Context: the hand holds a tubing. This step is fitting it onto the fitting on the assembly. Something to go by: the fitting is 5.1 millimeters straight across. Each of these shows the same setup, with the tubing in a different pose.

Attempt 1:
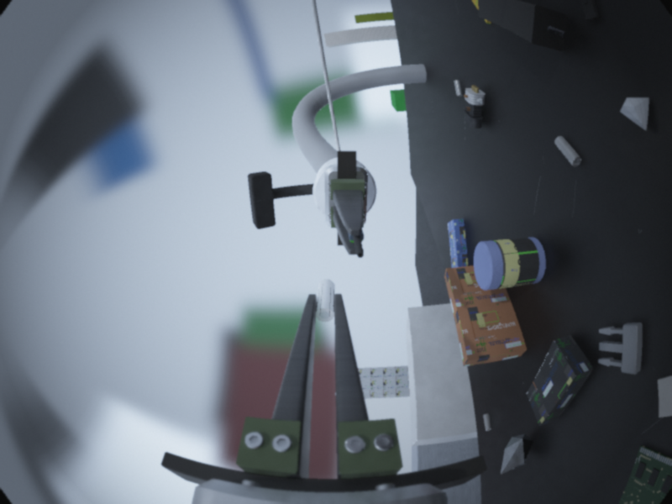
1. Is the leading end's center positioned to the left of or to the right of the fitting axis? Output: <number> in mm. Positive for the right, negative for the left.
-21.9
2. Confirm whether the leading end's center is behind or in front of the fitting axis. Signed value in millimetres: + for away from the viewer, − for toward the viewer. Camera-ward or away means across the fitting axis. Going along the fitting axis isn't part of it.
+19.5

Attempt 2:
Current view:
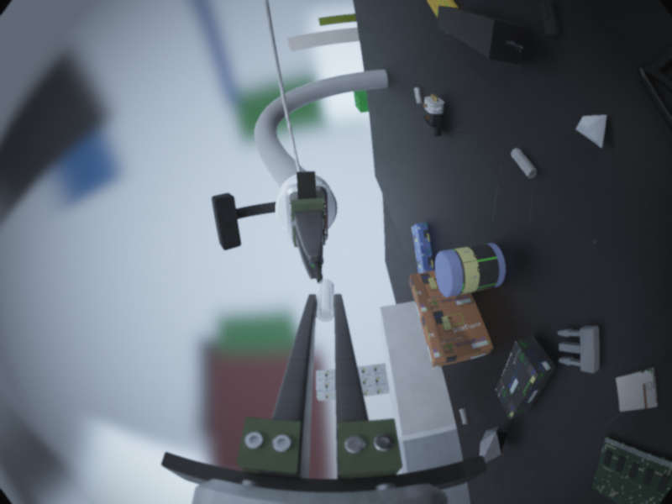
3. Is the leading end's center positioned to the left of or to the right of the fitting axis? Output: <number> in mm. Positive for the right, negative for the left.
+3.2
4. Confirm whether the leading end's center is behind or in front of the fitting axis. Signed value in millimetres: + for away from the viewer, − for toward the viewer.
+2.0

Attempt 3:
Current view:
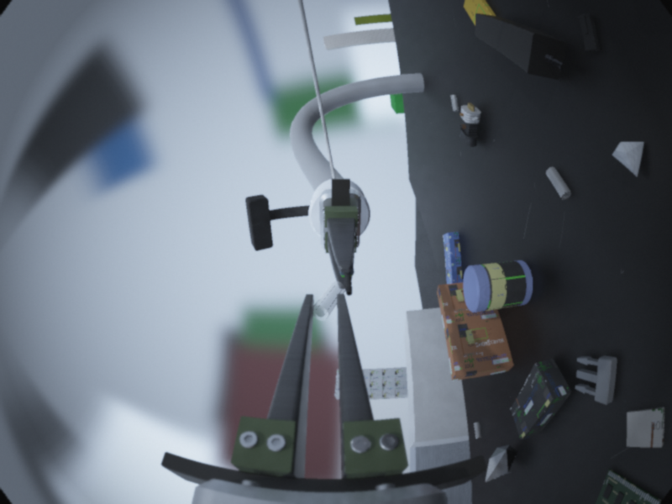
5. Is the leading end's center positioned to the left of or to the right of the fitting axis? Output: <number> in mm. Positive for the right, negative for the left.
-7.0
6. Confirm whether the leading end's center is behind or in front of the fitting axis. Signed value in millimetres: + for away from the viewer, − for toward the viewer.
-6.1

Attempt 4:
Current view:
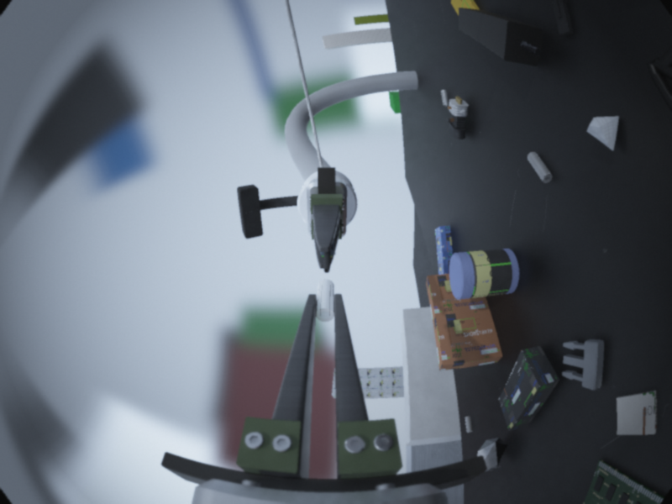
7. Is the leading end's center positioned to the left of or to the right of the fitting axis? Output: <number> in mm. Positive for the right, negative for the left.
-0.1
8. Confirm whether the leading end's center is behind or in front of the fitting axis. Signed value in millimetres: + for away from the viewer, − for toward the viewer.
+2.8

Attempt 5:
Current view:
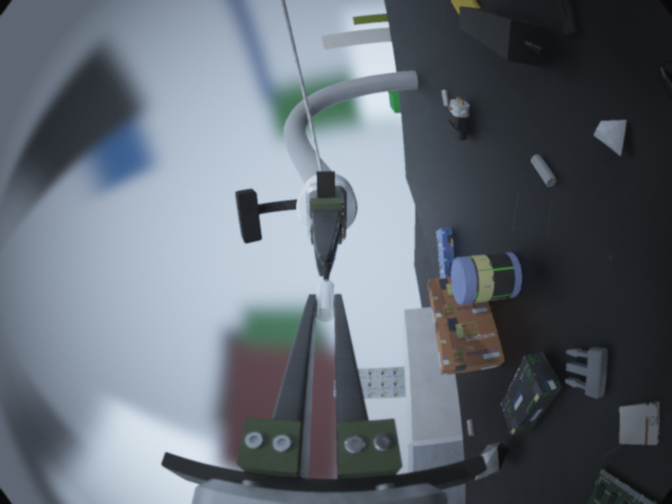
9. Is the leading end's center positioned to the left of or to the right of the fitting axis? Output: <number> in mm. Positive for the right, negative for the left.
0.0
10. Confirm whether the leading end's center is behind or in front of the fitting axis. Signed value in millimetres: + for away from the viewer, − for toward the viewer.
0.0

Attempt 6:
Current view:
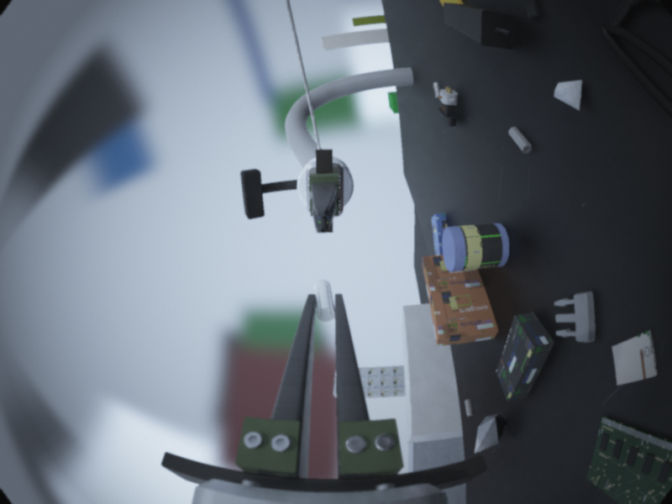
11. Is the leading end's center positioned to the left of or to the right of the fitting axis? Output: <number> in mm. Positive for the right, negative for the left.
+2.1
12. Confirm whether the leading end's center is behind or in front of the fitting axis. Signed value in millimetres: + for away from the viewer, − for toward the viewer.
+21.3

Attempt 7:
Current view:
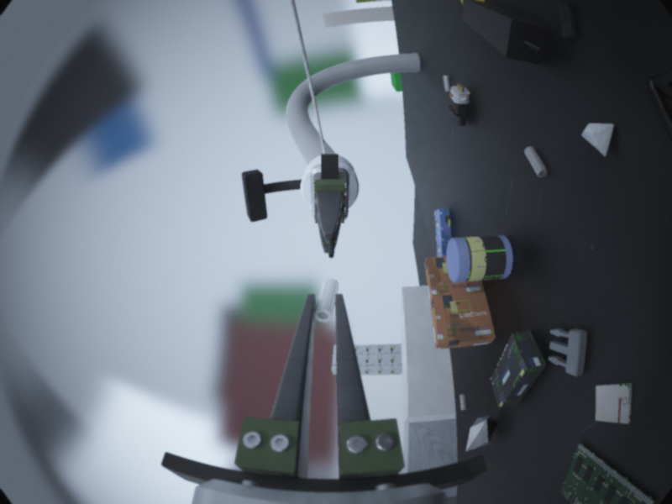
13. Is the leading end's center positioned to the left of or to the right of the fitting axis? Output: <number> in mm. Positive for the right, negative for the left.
0.0
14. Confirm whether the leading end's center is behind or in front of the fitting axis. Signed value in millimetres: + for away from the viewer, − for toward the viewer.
+1.3

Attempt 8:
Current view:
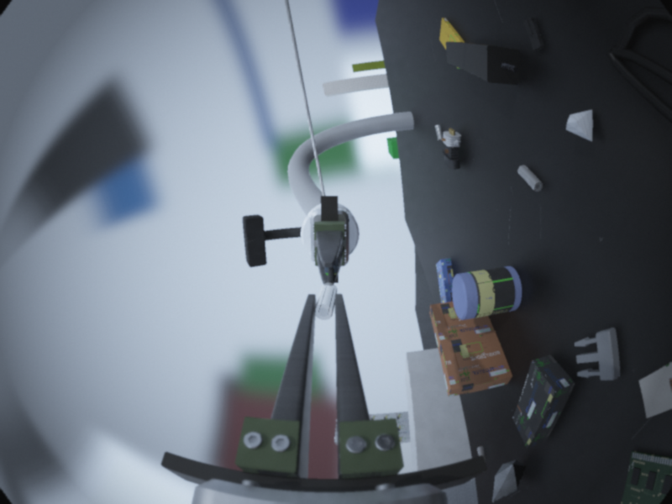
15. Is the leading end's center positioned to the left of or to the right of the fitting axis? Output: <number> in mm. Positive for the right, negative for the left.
-0.9
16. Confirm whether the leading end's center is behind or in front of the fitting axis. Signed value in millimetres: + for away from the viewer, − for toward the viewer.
-0.7
